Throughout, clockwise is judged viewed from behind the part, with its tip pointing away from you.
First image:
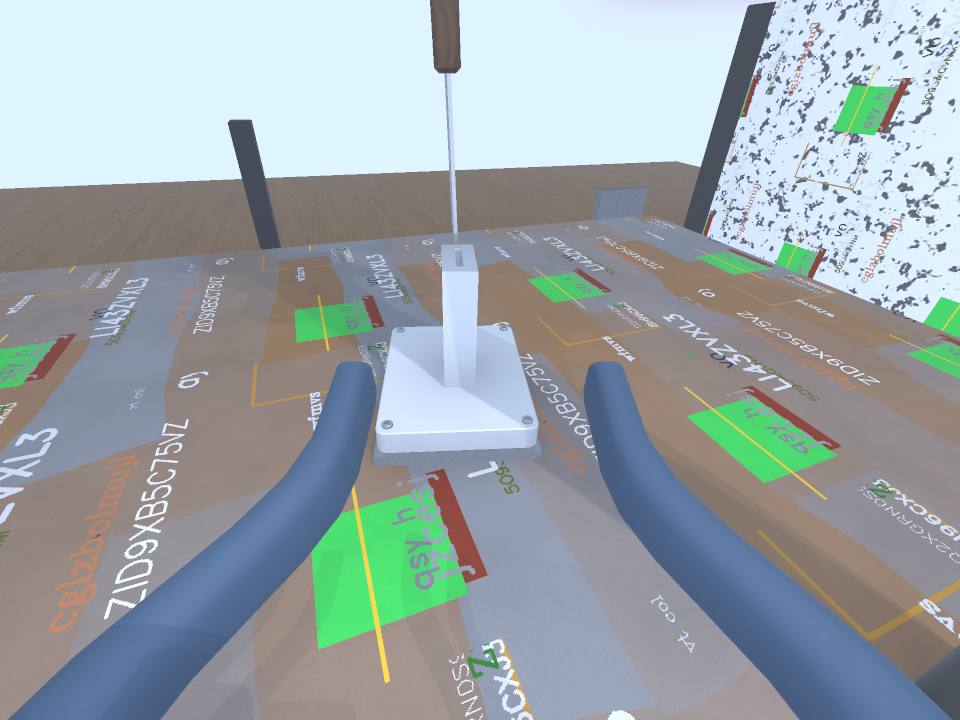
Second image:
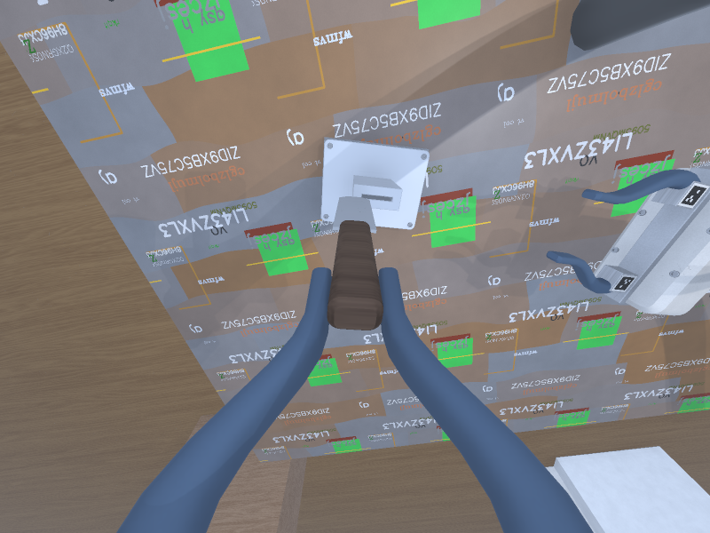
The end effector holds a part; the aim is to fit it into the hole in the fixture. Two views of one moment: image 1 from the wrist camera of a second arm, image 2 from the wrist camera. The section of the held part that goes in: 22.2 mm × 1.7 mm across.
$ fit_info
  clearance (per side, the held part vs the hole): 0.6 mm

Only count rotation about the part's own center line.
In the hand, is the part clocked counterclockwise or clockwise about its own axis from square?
clockwise
